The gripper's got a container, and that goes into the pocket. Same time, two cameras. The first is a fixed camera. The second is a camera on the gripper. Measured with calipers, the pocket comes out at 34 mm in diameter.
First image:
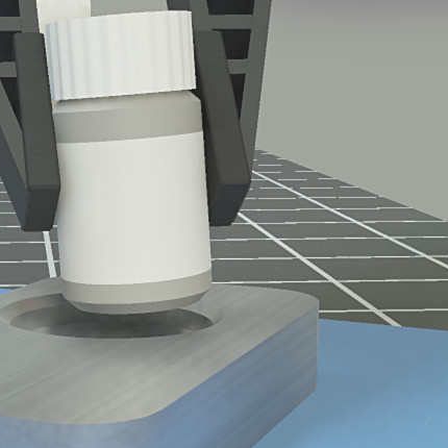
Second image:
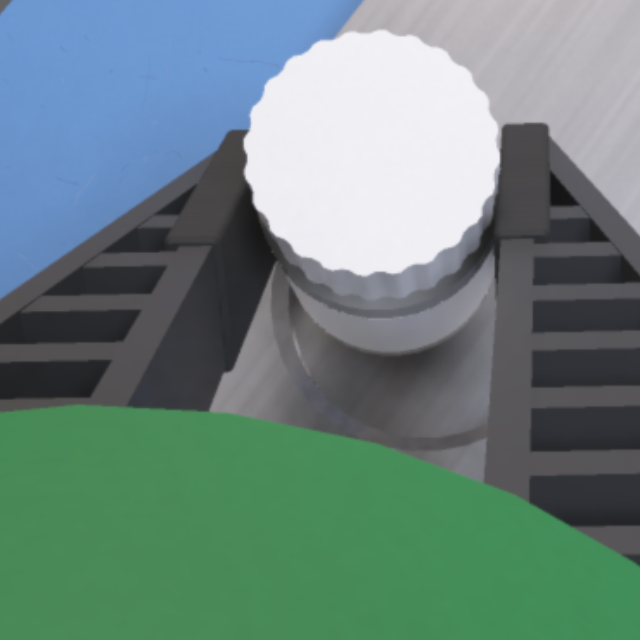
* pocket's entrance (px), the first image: [110, 312]
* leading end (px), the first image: [137, 301]
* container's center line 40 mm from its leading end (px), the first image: [120, 55]
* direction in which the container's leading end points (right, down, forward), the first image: [0.08, 0.99, 0.13]
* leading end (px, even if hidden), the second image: [393, 256]
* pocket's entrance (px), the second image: [426, 294]
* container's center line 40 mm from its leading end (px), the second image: [375, 167]
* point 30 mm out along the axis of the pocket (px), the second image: [400, 228]
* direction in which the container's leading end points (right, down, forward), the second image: [-0.06, 0.25, 0.97]
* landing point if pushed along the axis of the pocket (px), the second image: [395, 261]
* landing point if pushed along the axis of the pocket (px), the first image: [137, 316]
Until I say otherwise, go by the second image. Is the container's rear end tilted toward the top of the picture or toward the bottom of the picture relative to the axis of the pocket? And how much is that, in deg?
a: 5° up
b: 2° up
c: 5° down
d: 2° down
d
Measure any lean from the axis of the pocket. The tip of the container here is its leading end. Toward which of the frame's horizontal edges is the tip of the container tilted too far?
Toward the top edge
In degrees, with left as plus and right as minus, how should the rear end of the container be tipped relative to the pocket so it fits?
+4°
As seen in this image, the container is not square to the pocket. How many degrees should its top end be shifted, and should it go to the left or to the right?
4 degrees, to the left
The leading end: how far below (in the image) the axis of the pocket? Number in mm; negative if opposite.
-4.0
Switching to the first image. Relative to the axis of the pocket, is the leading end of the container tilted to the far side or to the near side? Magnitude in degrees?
near side, 1°
